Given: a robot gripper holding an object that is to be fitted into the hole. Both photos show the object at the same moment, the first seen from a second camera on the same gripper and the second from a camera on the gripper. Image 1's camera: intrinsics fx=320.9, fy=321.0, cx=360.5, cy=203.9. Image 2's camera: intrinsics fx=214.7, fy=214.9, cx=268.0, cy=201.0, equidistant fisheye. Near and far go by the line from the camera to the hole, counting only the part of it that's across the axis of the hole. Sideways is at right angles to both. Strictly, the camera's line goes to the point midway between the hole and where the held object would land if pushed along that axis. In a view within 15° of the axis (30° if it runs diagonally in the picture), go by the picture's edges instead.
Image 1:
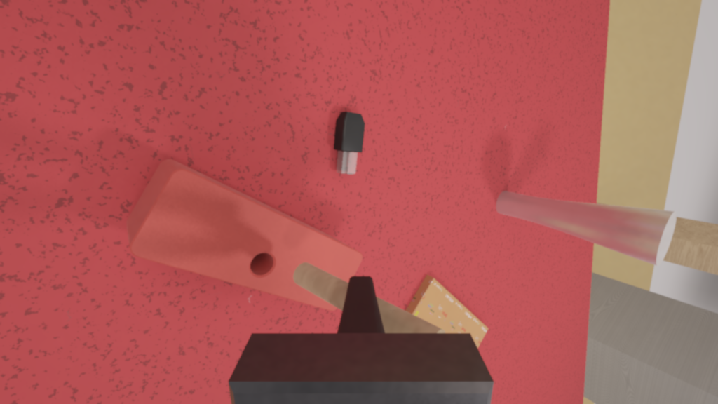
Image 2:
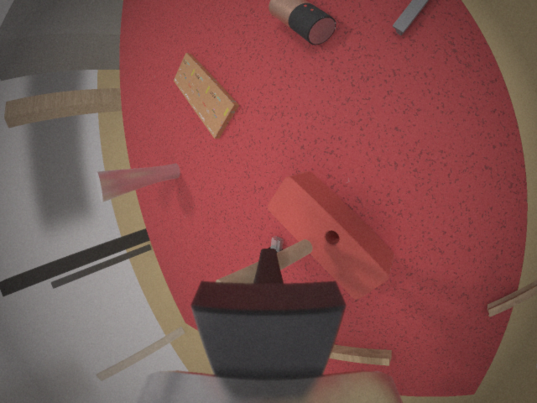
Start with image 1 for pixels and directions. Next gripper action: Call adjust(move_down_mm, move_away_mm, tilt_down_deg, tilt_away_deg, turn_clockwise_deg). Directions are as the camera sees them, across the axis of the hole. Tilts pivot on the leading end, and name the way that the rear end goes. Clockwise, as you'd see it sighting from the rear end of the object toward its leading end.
adjust(9.4, -6.1, 8, -7, 0)
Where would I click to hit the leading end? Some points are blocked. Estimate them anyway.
[301, 272]
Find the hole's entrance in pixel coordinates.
[262, 264]
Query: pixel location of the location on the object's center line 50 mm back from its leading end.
[382, 316]
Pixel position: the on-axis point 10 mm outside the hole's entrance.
[270, 272]
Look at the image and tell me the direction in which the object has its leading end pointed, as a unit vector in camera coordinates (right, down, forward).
[-0.73, -0.19, 0.65]
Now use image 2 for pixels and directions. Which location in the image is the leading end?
[307, 246]
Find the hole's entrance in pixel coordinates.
[331, 238]
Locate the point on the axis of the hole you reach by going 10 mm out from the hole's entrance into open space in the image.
[327, 243]
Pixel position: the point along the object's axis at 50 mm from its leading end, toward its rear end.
[254, 273]
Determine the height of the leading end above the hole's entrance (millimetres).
21 mm
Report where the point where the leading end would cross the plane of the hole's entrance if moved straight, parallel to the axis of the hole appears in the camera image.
[319, 235]
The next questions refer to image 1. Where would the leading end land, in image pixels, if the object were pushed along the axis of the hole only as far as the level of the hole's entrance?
[283, 257]
